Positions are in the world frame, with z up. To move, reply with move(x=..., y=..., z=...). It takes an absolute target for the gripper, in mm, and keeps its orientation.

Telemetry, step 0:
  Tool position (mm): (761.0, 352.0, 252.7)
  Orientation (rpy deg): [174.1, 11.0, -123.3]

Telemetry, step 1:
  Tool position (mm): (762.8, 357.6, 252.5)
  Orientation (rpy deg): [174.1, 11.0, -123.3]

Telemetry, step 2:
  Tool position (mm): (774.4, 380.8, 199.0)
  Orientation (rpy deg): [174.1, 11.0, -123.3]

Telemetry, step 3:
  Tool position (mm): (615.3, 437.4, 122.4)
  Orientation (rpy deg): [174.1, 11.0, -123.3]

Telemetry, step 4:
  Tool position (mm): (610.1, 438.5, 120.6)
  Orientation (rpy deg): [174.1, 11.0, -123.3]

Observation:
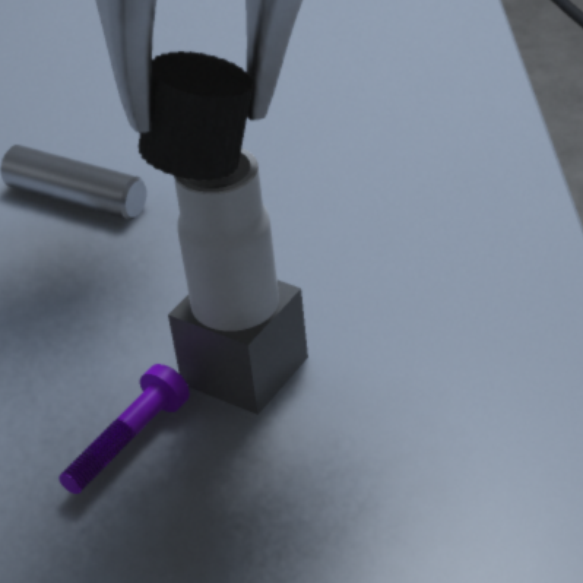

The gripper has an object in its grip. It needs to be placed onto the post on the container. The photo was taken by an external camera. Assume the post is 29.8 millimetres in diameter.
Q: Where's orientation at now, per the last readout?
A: [174.1, 11.0, -123.3]

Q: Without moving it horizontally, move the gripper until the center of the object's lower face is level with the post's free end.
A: move(x=610.1, y=438.5, z=113.4)
